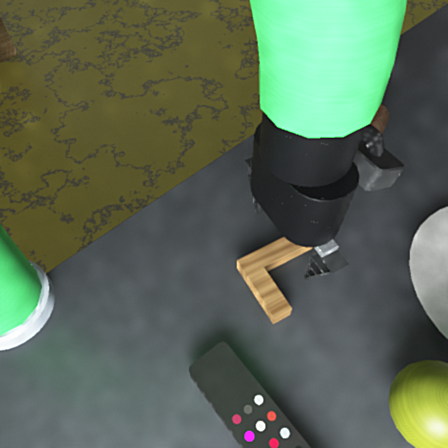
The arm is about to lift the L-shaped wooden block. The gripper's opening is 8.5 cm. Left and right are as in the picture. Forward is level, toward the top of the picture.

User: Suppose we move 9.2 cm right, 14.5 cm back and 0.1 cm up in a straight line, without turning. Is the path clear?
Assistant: No
